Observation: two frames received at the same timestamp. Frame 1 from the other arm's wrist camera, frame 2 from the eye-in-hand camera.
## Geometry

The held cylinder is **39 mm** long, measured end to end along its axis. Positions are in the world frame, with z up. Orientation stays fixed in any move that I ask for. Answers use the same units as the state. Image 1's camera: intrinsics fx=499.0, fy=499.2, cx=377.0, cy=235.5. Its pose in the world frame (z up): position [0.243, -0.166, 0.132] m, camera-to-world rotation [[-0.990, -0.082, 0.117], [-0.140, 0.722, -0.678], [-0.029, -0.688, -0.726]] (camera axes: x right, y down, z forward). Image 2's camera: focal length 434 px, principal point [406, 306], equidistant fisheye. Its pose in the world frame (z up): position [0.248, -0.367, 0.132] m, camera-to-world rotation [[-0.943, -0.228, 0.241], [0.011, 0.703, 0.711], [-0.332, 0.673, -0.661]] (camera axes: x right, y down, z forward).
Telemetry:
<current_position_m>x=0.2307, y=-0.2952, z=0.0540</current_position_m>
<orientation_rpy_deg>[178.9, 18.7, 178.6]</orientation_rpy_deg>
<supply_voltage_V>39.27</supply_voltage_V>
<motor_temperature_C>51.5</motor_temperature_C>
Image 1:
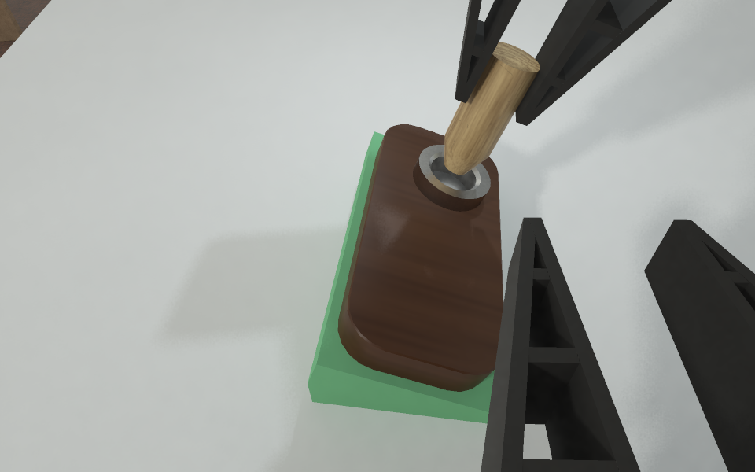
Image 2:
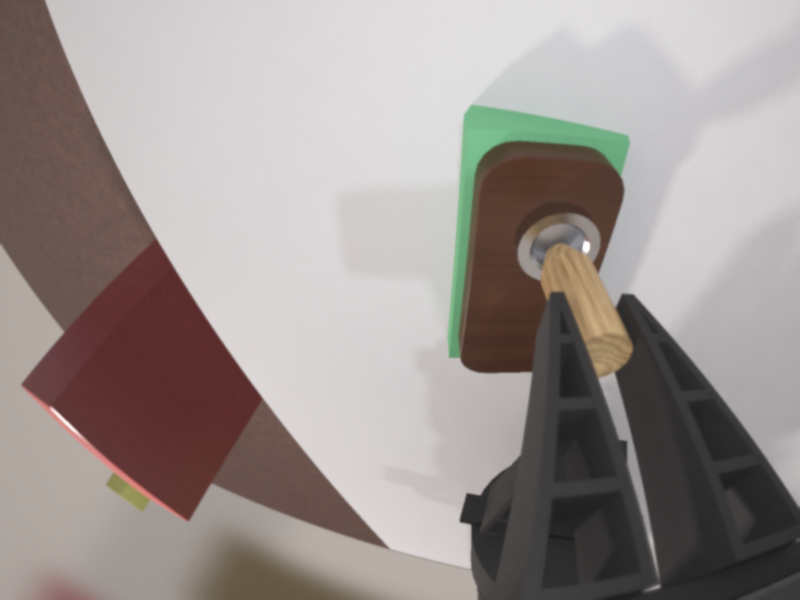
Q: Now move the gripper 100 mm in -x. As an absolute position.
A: x=0.1307, y=-0.2952, z=0.0540
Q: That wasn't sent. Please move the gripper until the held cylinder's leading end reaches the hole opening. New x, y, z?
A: x=0.2307, y=-0.2957, z=0.0518
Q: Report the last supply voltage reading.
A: 39.27 V
